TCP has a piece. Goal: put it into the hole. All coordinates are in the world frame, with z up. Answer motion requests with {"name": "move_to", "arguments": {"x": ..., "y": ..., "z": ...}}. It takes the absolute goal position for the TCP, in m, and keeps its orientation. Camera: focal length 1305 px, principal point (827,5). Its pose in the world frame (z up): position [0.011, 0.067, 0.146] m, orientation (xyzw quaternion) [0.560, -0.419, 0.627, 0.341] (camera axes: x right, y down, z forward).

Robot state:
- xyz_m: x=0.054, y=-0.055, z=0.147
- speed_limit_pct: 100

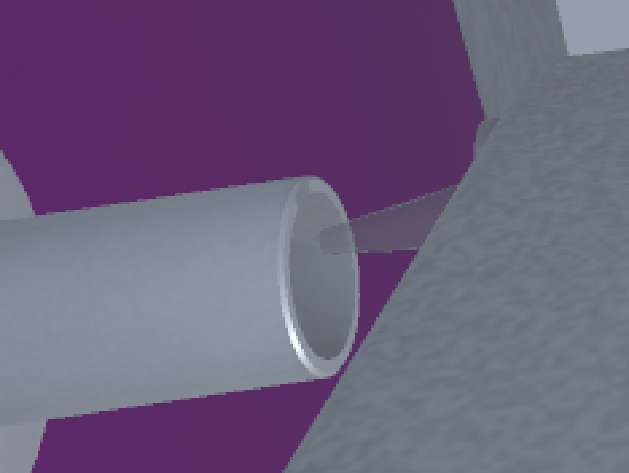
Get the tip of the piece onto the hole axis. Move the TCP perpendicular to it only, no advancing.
{"name": "move_to", "arguments": {"x": 0.052, "y": -0.058, "z": 0.147}}
